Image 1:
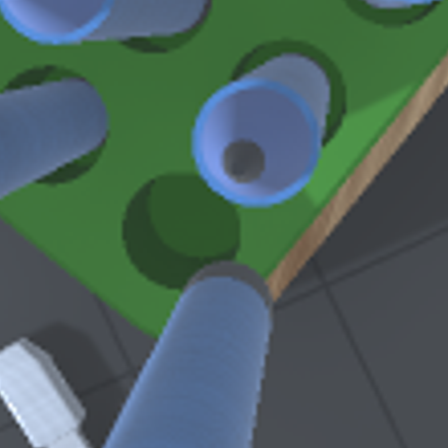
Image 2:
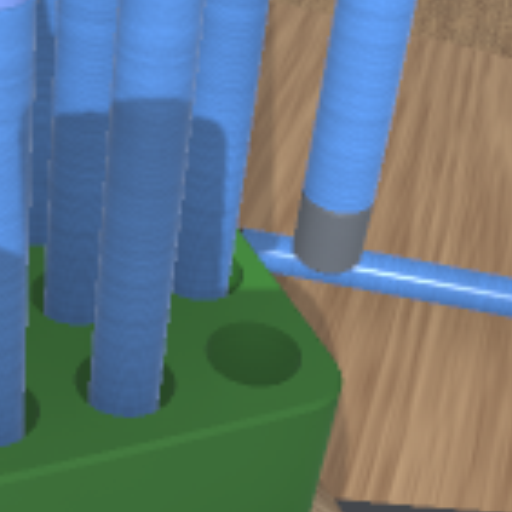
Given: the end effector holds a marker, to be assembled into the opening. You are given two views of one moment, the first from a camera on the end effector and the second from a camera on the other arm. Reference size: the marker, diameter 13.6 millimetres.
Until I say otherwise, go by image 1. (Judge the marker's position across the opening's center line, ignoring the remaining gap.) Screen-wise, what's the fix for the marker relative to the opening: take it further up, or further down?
Take it further up on the screen.
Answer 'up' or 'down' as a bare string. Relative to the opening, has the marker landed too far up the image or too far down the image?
down
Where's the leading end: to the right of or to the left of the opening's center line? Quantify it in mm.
9.2 mm right
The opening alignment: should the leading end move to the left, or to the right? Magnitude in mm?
9.2 mm left
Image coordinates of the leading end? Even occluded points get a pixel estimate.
x=227, y=304
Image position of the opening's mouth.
x=181, y=231
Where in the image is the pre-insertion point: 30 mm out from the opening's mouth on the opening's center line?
x=159, y=260
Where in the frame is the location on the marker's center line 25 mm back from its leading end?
x=216, y=339
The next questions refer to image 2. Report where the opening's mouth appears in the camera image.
x=253, y=353
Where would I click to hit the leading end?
x=325, y=255
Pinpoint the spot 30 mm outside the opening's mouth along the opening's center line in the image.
x=274, y=232
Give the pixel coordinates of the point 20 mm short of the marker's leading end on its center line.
x=343, y=168
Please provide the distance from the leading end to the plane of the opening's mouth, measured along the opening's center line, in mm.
22.2
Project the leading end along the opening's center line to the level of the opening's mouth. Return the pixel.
x=307, y=342
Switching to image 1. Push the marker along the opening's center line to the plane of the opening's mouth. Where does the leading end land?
x=238, y=279
